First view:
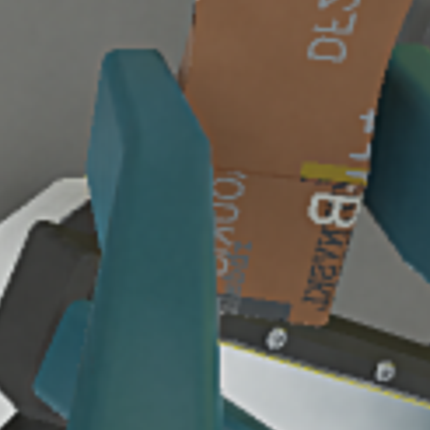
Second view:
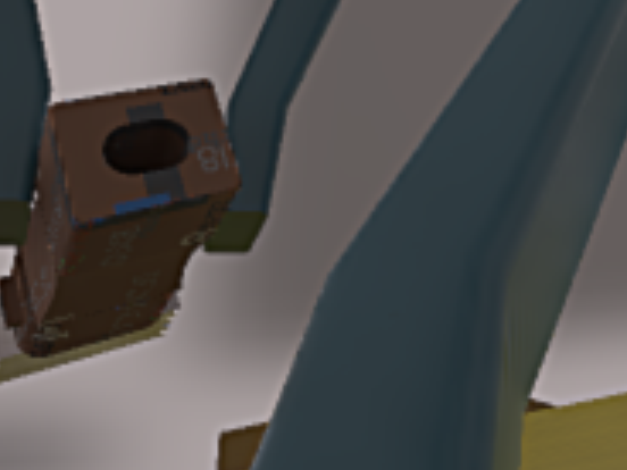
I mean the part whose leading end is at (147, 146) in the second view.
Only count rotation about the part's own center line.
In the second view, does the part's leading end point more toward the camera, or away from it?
Toward
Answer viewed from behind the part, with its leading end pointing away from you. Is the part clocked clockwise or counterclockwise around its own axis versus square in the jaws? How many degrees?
18.5° clockwise
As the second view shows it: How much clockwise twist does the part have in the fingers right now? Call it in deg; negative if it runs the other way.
-18.5
